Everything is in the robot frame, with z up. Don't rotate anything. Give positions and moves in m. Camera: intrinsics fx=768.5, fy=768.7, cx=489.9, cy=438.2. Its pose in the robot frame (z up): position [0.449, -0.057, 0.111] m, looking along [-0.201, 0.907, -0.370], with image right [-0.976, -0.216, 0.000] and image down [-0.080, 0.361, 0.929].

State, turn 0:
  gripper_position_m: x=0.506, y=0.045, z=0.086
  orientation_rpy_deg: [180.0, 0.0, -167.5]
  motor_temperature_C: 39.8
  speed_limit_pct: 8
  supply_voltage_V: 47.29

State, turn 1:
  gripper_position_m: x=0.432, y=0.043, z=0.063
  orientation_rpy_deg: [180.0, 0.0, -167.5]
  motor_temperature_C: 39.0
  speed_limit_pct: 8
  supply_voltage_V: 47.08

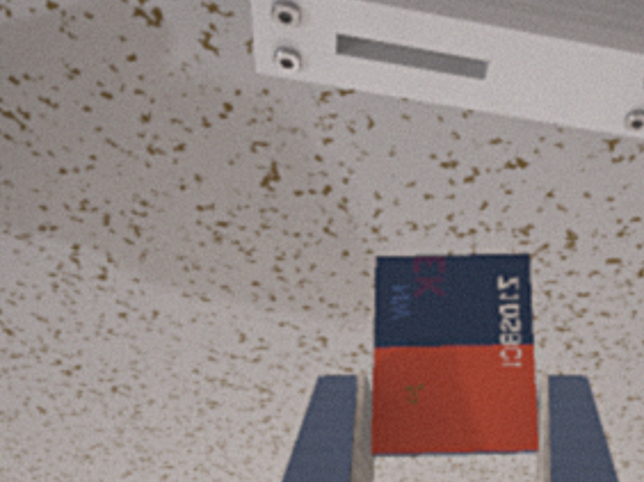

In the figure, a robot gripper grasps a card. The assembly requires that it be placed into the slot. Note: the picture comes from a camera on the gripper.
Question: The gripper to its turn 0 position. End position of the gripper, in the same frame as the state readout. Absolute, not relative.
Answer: x=0.506, y=0.045, z=0.086
